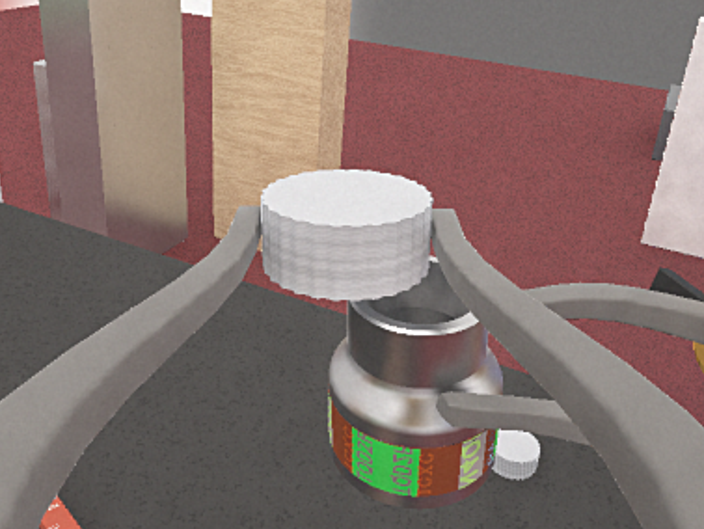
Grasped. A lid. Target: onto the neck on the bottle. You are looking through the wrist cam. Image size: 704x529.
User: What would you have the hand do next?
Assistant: Swing the lid's back end 6° to the near side, pivoting on its leading end. Shift the lid 16 mm right and 2 mm to the near side. Then guide it straight on.

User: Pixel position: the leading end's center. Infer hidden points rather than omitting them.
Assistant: [345, 262]

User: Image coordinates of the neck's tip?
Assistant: [419, 289]

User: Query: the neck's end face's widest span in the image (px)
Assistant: 139

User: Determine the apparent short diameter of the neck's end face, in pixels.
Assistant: 75

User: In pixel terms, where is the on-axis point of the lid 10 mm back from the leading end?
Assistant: [346, 220]

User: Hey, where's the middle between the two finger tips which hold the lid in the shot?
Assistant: [346, 214]

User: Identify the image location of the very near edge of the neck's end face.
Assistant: [421, 330]

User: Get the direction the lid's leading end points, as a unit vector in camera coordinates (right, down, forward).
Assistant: [-0.01, 0.94, 0.33]

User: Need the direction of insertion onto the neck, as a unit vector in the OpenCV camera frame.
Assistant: [0.01, 0.90, 0.43]

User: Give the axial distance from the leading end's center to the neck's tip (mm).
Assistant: 5

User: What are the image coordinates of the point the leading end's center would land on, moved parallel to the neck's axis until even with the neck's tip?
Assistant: [345, 281]

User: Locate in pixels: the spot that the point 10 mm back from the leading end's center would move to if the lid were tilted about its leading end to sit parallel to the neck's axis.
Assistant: [345, 222]

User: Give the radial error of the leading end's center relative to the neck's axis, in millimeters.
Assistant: 17
